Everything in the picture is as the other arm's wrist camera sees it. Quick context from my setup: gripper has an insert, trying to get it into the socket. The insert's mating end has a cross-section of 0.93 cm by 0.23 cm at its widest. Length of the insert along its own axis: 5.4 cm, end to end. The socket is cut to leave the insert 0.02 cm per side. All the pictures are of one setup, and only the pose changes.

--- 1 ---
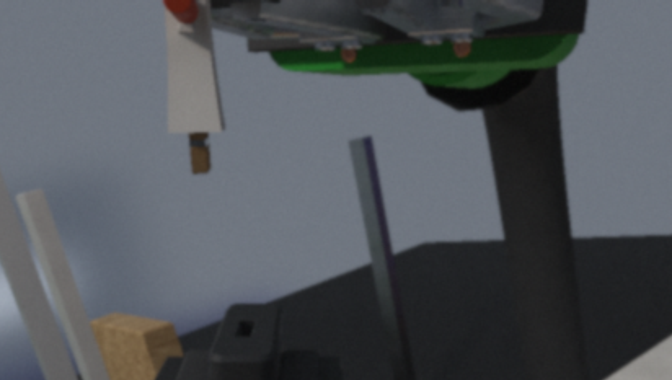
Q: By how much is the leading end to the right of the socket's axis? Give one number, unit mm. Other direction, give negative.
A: -6

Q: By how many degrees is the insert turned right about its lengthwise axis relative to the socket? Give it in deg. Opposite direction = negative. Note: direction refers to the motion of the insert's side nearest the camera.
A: +4

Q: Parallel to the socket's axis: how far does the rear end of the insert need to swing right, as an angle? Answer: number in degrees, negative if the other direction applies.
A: +1

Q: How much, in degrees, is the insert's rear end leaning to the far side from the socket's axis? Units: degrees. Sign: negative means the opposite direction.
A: 0
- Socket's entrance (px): (245, 327)
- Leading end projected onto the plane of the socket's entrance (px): (212, 337)

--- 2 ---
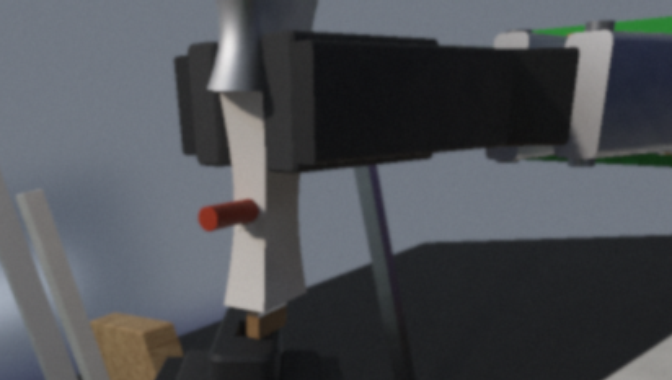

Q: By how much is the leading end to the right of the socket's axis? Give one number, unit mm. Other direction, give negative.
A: +4

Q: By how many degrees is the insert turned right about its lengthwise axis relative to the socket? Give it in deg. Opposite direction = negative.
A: -28

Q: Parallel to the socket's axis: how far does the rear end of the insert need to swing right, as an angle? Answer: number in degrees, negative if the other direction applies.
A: -2

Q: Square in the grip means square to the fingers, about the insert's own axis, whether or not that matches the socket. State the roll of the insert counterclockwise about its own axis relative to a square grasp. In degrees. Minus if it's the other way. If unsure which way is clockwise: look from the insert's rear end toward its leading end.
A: +21
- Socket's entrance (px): (245, 327)
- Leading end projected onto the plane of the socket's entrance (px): (267, 332)

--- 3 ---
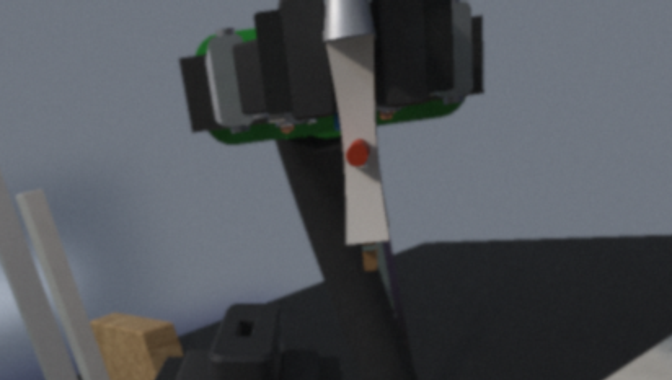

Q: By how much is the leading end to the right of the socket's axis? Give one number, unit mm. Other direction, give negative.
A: +23

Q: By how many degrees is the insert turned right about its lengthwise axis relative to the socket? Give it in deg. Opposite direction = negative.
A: -7

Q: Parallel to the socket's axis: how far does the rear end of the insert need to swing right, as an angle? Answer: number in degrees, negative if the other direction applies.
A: +7

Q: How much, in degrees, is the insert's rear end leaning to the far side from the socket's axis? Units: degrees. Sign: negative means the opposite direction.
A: 0

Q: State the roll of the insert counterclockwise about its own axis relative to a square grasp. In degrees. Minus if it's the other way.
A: -7
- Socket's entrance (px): (245, 327)
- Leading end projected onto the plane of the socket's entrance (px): (369, 308)

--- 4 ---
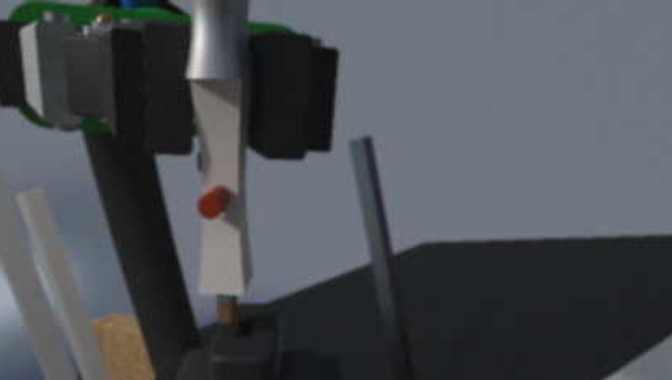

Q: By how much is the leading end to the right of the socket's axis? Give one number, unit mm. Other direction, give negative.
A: -3

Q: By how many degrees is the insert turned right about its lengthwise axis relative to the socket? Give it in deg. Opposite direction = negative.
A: -1

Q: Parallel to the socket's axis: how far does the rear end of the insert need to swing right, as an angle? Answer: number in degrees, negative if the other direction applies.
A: -1

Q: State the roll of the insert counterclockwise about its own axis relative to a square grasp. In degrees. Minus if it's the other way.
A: -17
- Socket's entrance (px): (245, 327)
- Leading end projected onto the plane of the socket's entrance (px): (228, 325)

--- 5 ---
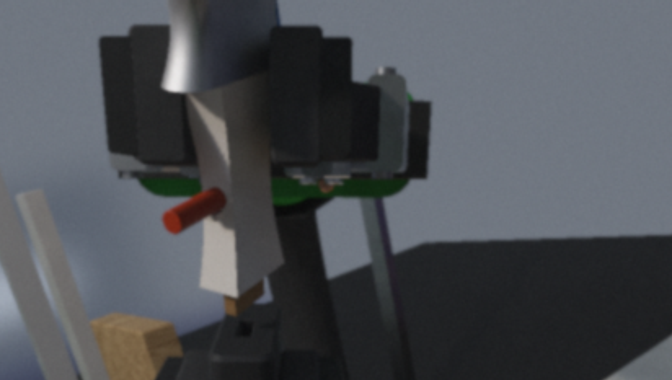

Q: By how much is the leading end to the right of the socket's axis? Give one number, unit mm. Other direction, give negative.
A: 0

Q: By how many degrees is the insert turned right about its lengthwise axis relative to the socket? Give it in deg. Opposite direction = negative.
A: -30

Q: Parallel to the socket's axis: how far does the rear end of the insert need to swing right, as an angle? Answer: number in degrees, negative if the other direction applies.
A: +2

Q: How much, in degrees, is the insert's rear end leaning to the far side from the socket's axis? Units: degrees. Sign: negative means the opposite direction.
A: -13

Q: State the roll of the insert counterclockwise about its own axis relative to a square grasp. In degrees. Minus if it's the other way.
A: -30
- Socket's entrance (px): (245, 327)
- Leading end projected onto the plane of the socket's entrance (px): (246, 324)

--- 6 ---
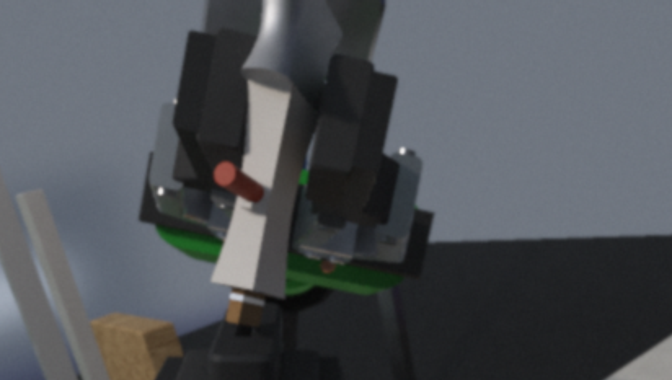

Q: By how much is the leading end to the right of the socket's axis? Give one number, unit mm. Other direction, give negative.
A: 0

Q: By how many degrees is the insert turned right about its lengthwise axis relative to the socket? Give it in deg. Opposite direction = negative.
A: -20

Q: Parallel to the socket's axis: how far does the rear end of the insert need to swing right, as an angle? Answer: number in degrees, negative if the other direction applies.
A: -13

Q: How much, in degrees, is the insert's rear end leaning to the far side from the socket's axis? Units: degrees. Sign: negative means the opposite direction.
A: +17

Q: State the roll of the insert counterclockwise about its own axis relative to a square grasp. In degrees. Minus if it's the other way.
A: -20
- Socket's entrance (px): (245, 327)
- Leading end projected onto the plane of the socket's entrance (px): (243, 333)
